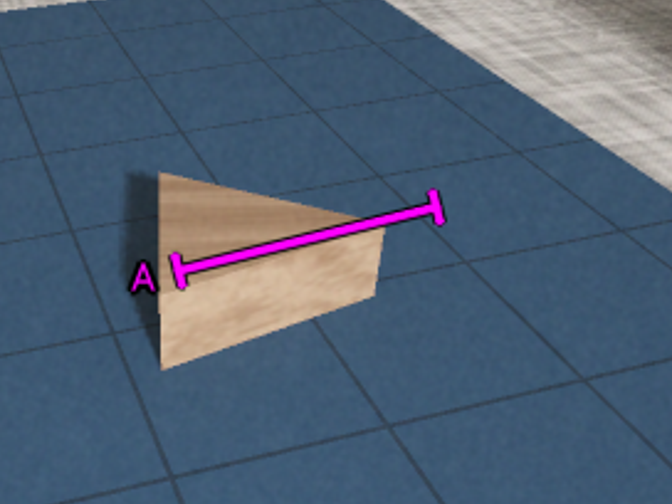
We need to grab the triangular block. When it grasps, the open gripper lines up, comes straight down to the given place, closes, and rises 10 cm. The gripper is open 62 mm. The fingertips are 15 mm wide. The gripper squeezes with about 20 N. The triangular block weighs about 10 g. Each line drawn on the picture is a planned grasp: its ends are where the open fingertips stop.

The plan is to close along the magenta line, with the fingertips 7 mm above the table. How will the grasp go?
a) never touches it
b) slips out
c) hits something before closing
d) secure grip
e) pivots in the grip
c
